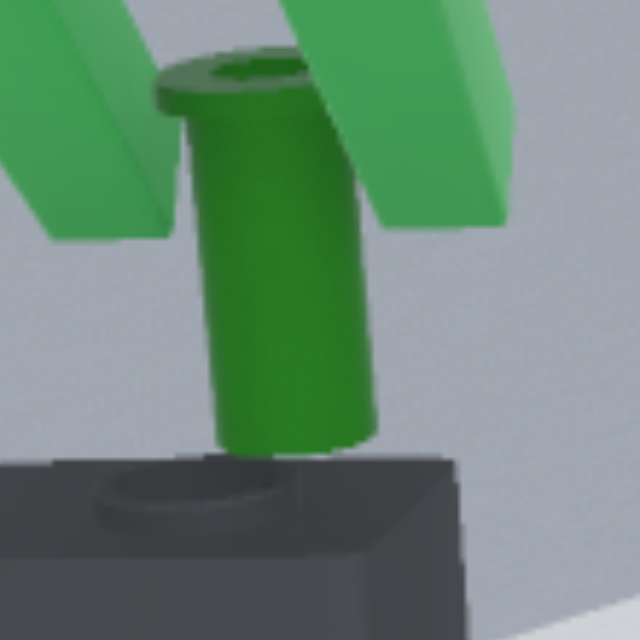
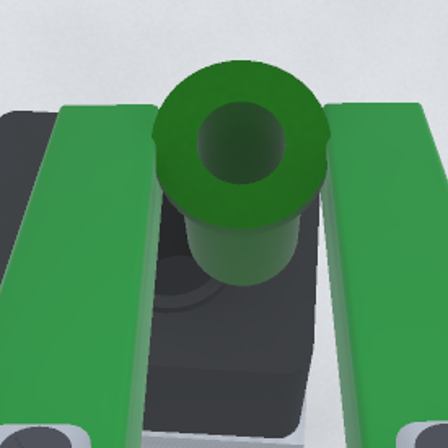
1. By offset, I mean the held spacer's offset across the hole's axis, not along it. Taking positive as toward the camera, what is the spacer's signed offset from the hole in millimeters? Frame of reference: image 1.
+2.3 mm
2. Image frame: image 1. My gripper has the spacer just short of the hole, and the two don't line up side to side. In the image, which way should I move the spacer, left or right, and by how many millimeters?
Left, 7.8 mm
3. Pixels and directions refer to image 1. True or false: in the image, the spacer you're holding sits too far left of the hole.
False
